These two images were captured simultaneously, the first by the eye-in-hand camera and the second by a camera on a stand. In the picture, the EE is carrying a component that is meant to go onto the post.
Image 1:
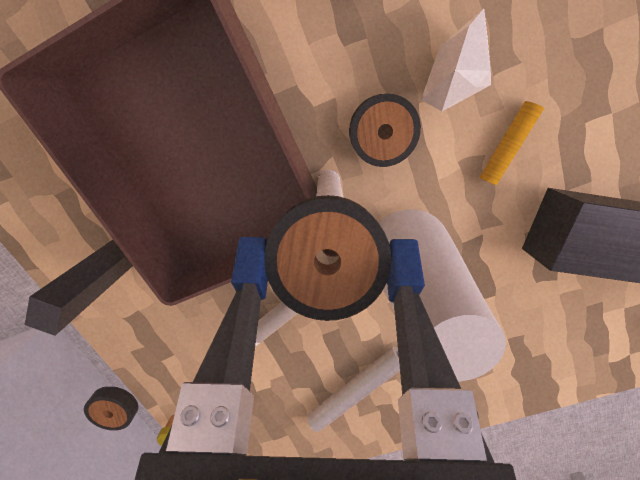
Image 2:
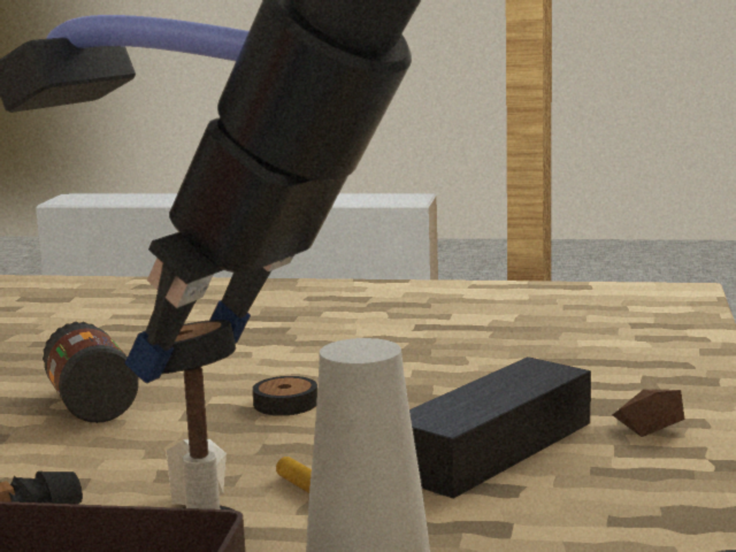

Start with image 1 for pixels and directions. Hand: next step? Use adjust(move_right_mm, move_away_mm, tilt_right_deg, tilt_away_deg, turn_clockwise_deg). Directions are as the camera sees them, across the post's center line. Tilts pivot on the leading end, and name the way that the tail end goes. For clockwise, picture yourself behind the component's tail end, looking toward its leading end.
adjust(2.2, 0.2, 0, 10, 0)
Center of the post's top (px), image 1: (332, 248)
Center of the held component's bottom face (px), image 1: (327, 252)
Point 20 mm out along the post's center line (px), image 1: (334, 271)
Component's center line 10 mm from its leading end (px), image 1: (327, 259)
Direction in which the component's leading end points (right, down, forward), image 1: [0.03, -0.22, 0.97]
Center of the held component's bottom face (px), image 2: (189, 360)
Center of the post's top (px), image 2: (192, 367)
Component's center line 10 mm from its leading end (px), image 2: (184, 339)
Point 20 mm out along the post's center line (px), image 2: (189, 327)
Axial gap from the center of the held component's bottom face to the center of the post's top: 4.4 mm
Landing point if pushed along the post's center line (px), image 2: (189, 369)
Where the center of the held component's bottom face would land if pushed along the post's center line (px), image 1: (327, 247)
